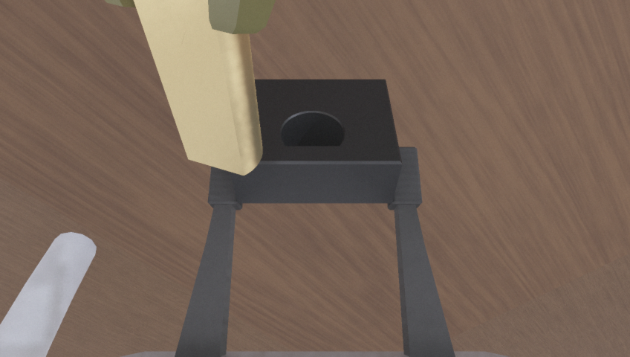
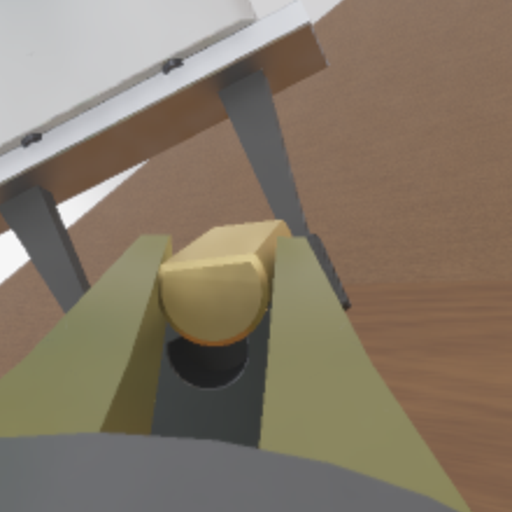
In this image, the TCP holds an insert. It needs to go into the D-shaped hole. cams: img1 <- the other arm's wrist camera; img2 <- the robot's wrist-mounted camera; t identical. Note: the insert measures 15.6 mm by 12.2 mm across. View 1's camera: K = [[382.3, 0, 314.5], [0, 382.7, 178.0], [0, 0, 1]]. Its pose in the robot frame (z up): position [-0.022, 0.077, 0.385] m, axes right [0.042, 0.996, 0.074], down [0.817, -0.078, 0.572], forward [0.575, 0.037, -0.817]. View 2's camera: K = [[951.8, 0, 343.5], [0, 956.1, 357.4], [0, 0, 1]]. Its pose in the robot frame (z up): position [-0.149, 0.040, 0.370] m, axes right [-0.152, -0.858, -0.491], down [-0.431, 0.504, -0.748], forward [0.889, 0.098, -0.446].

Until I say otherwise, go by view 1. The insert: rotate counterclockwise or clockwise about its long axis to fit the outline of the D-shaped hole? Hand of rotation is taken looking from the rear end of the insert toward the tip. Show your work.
Across its tip, its midline runs from (198, 147) to (255, 163)
Matched to the D-shaped hole, that would run from (194, 155) to (258, 156)
So it's rolled about 19° clockwise
=> Counterclockwise
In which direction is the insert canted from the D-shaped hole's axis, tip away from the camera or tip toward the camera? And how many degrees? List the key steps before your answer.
Tip at (226, 155)
30 mm back along its center line: (195, 21)
If it were straight, that would be at (191, 21)
The difference has a component of 0.3 px toward the camera
At about 3.28 px/mm, that's 0.3 / 3.28 = 0.1 mm
Its rear end leans asin(0.1 / 30) = 0° that way
=> 0°
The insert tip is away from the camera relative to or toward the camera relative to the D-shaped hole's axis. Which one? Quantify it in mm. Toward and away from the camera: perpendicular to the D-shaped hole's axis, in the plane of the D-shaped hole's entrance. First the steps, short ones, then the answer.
View 1: tip at (226, 155), D-shaped hole at (312, 132)
View 2: tip at (251, 246), D-shaped hole at (207, 350)
Let g be the gap along the axis, d the offset away from view 1's camera, and s the offset to the right in view 1
s ≈ -20.3 mm
In view 1 it looks -4.9 mm out along the axis: 0.73 g + 0.68 d + 0.1 s = -4.9
In view 2 it looks -3.2 mm across the axis (right is positive): 0.93 d - 0.38 s = -3.2
Solving: g = 7.0 mm, d = -11.7 mm
=> Toward, 11.7 mm
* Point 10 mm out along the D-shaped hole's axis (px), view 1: (312, 100)
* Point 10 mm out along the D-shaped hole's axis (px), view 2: (200, 362)
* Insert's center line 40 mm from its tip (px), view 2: (220, 282)
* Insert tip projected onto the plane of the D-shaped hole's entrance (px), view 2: (255, 242)
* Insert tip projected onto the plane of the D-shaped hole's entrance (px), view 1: (232, 176)
